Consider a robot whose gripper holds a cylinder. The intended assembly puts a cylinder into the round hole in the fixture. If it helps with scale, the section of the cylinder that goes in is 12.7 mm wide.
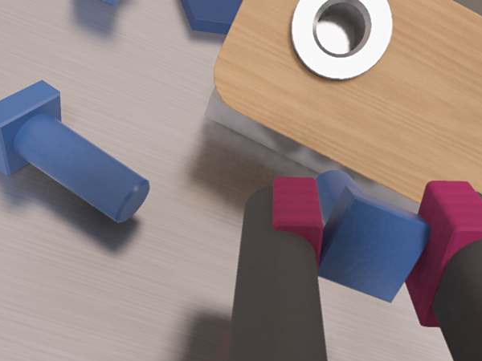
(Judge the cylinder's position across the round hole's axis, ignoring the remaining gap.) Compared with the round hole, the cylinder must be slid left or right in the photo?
Right
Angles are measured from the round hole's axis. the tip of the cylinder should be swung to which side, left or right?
right
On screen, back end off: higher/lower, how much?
Lower, 7.4°
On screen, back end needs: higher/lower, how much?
Higher, 7.4°
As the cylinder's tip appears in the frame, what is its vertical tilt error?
Tip tilted up
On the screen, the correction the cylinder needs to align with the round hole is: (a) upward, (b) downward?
(a) upward
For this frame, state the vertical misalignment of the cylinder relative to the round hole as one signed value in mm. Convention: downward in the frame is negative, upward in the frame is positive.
-44.3 mm
